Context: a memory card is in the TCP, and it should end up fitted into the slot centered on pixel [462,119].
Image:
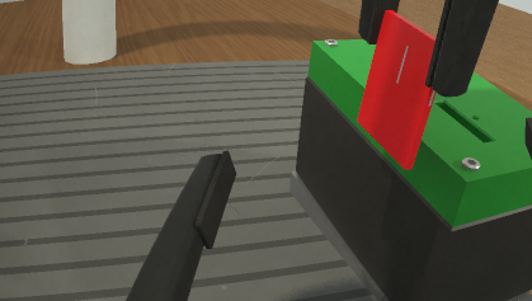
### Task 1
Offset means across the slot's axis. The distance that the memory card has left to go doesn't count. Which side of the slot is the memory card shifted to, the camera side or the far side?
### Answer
The camera side, 31 mm.
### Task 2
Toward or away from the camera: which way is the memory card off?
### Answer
Toward the camera
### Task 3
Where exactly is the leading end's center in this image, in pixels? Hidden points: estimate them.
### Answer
(382, 144)
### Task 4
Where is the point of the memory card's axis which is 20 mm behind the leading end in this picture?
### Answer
(402, 73)
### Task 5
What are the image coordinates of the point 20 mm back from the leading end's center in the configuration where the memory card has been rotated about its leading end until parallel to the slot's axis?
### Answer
(397, 72)
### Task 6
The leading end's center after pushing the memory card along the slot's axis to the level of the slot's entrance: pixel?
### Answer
(381, 151)
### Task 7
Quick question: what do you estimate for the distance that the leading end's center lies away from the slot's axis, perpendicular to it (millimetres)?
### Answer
37
